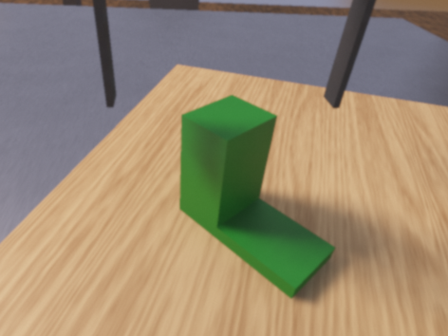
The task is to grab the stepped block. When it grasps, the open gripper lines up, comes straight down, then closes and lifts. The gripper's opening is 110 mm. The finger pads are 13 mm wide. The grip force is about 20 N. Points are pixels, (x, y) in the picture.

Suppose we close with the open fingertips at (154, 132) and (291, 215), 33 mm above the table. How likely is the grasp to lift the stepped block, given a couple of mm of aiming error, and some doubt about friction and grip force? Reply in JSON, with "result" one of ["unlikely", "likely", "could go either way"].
{"result": "likely"}
